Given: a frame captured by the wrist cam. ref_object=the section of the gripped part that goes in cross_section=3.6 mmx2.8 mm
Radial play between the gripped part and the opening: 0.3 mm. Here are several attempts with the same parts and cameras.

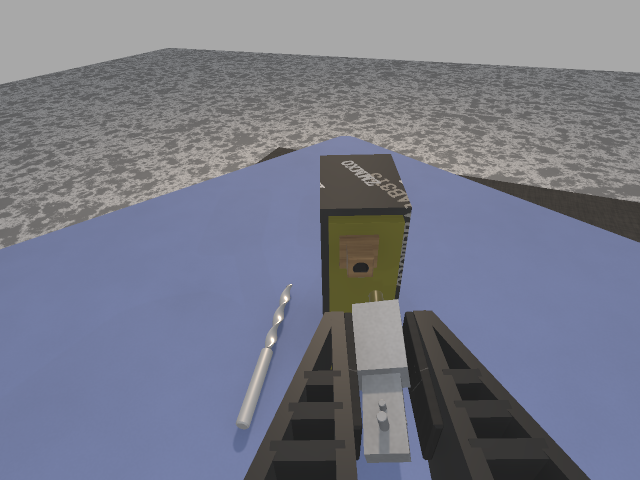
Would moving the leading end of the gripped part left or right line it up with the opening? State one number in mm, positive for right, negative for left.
-2.8
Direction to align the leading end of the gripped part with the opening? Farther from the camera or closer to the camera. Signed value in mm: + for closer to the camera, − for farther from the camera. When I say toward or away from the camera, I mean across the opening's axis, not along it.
1.4
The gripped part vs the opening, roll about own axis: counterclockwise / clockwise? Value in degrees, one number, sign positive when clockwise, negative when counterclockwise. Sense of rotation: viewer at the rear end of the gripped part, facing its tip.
-12
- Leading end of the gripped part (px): [375, 294]
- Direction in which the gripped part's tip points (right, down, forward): [0.06, -0.63, 0.77]

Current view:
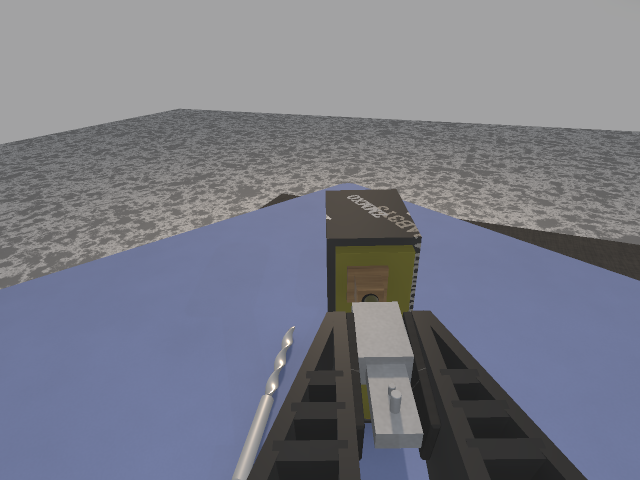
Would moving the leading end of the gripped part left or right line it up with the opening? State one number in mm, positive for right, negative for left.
-0.2
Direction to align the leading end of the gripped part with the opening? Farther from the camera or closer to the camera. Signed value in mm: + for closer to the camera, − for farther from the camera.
0.0
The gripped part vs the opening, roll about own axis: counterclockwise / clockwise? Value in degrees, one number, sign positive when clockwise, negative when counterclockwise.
0
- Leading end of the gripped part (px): [371, 300]
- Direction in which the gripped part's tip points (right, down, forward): [0.01, -0.46, 0.89]

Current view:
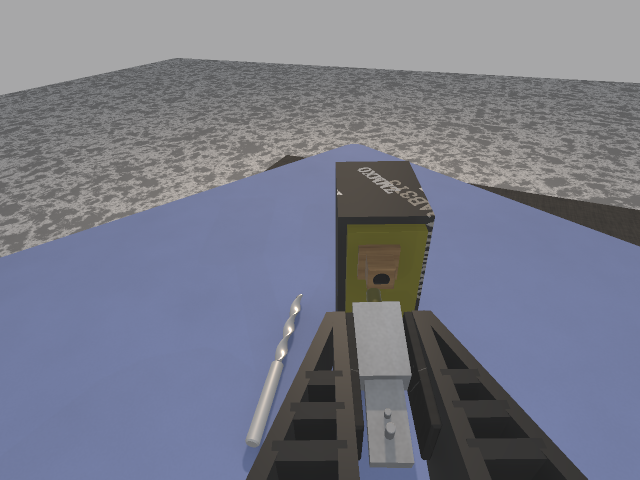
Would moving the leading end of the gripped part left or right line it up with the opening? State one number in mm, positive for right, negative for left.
2.6
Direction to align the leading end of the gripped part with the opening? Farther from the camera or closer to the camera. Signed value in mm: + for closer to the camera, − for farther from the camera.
0.0
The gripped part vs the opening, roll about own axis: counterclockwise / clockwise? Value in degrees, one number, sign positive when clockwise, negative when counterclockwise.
-2
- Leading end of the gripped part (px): [373, 291]
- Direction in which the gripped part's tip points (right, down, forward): [0.01, -0.72, 0.69]
